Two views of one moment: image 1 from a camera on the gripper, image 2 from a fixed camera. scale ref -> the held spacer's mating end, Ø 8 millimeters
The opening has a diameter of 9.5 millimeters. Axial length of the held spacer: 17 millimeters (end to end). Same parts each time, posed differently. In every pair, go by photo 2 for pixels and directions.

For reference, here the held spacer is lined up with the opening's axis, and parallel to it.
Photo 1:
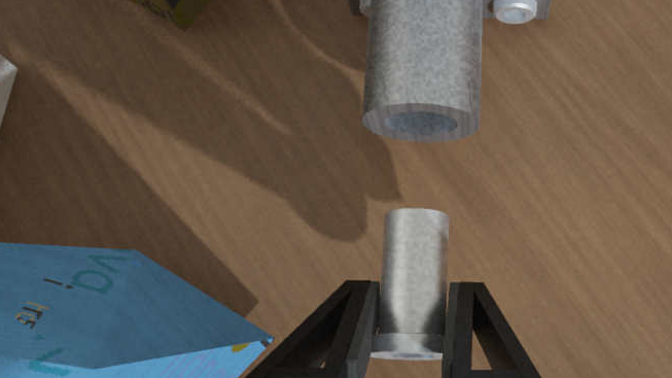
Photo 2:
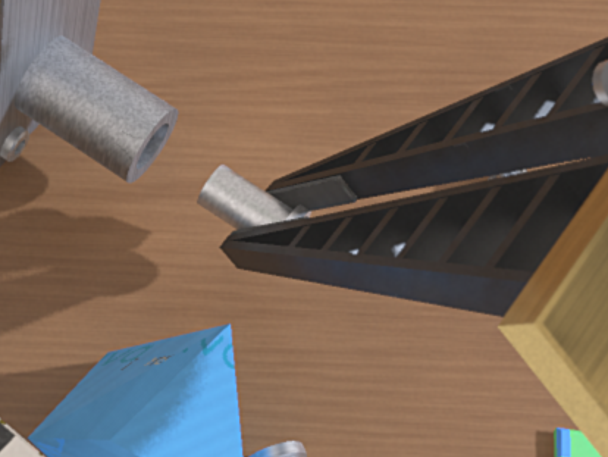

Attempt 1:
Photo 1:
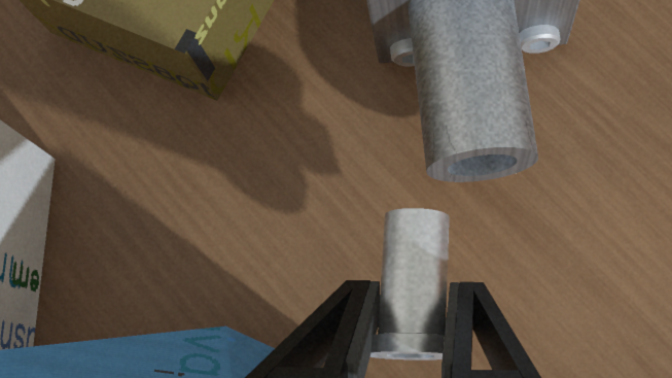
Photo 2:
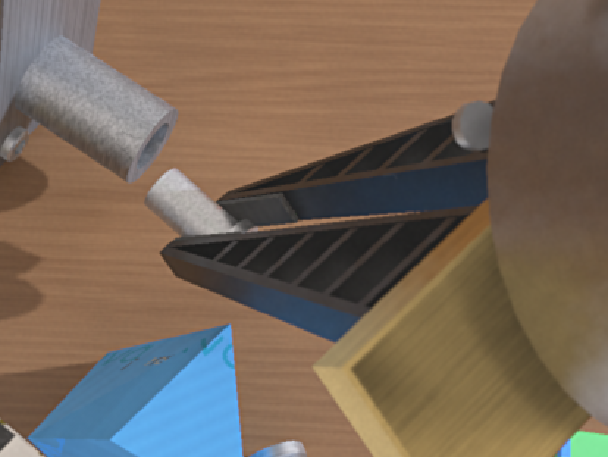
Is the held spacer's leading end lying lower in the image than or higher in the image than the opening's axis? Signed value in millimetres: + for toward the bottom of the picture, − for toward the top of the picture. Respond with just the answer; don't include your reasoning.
5.0
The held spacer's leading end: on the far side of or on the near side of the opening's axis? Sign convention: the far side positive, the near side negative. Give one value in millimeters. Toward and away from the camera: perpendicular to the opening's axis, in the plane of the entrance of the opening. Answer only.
-10.1
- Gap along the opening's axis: 7.4 mm

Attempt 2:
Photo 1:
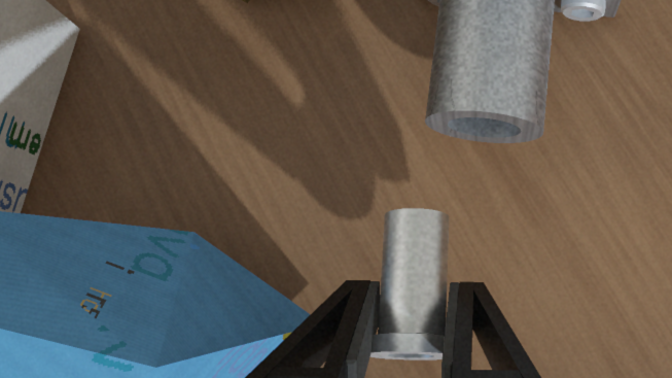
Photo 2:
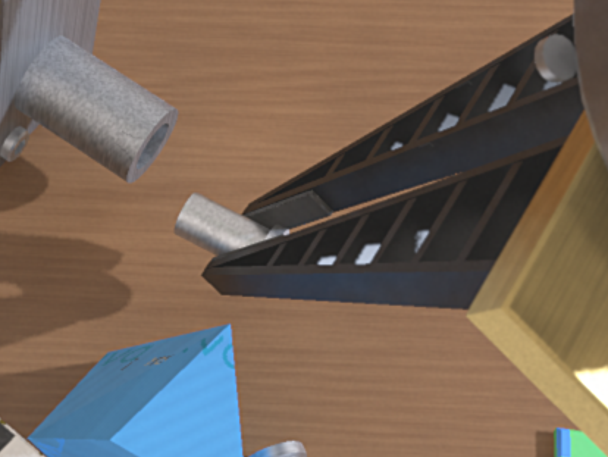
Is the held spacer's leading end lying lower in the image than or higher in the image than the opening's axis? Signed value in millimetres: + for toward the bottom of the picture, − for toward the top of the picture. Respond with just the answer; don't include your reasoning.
6.4
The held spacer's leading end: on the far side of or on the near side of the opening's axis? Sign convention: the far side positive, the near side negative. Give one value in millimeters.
-3.3
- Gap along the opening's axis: 12.0 mm

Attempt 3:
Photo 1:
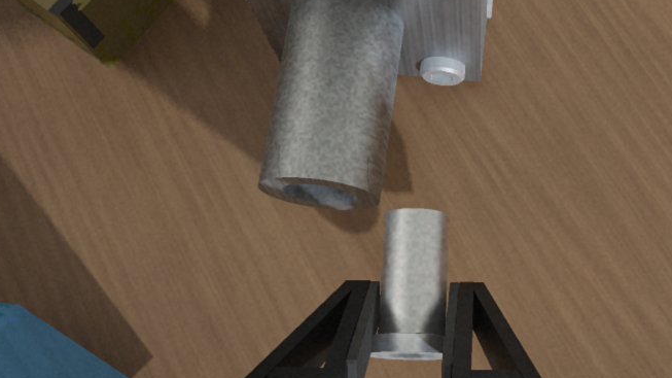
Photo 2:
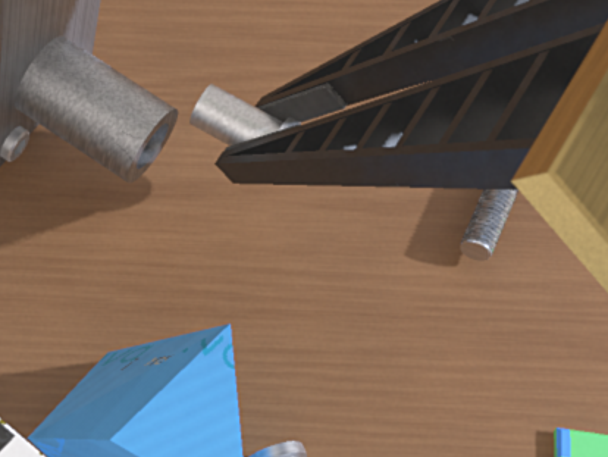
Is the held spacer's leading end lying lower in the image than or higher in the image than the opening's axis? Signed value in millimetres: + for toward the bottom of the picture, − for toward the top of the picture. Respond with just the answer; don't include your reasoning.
-10.7
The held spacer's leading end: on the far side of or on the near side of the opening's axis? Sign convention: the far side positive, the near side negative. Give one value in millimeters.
6.5
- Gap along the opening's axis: 1.6 mm

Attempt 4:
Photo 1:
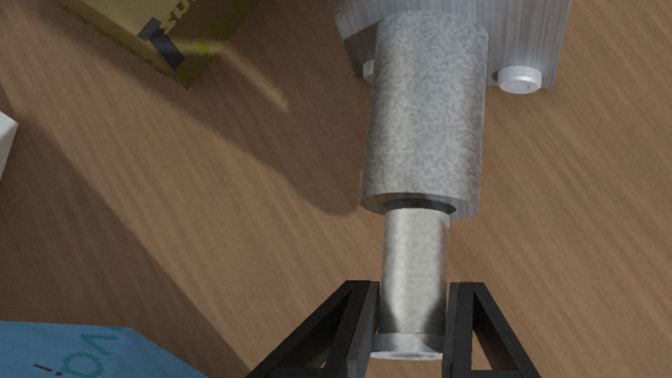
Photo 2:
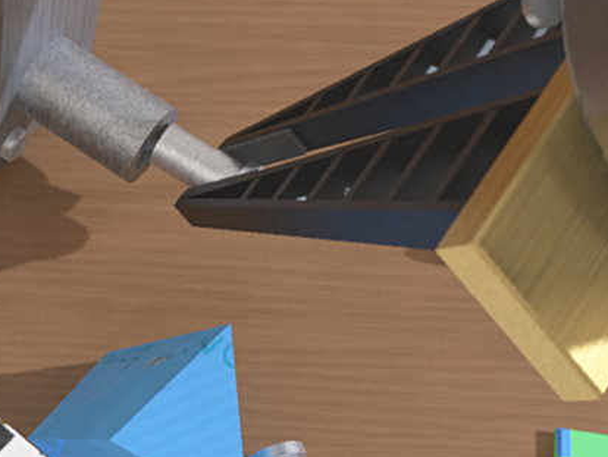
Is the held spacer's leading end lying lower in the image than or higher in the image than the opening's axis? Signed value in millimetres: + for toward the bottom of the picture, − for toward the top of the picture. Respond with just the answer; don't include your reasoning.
-1.4
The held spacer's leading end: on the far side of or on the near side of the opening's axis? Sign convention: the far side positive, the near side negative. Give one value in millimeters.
-2.3
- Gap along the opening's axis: 1.7 mm

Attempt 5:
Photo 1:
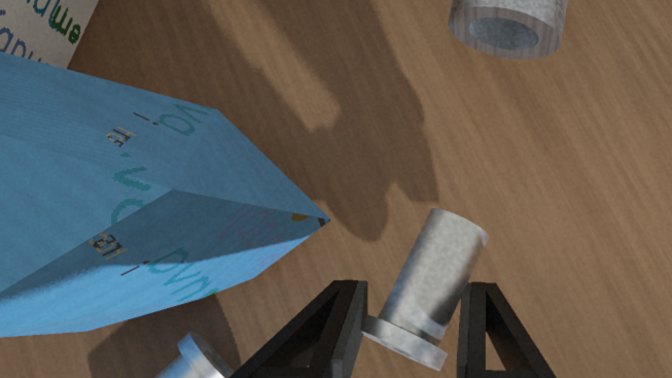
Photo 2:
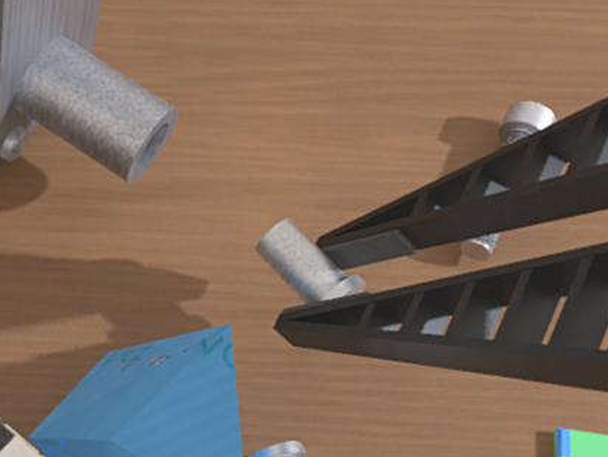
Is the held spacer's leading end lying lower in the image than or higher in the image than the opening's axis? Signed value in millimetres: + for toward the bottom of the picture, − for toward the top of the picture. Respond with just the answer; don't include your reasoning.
1.5
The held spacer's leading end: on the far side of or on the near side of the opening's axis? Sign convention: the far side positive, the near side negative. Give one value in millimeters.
0.8
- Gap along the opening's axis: 25.8 mm
